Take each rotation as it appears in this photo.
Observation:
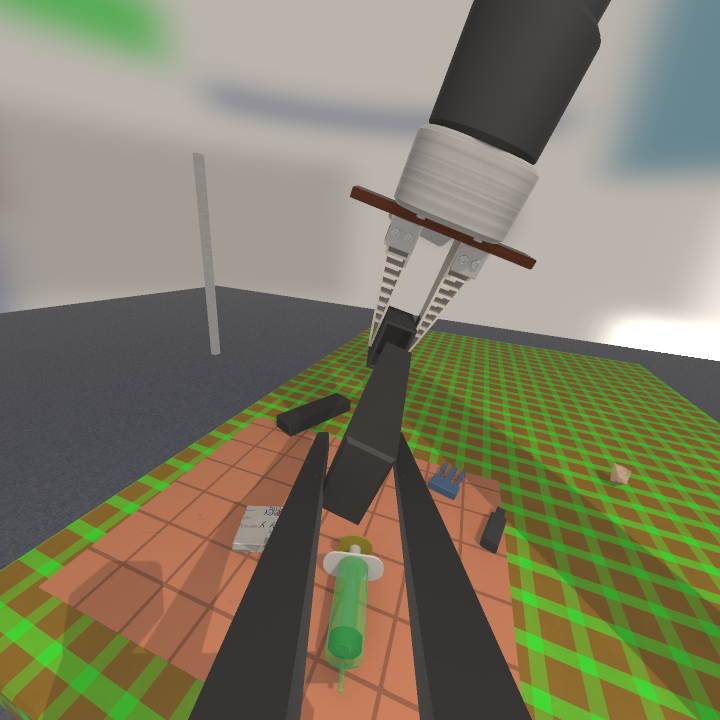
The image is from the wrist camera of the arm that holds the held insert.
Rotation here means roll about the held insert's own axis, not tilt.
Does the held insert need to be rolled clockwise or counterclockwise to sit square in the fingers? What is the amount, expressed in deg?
23 deg counterclockwise

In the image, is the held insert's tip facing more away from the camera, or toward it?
Away

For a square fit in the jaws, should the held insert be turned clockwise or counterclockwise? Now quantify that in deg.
23 deg counterclockwise
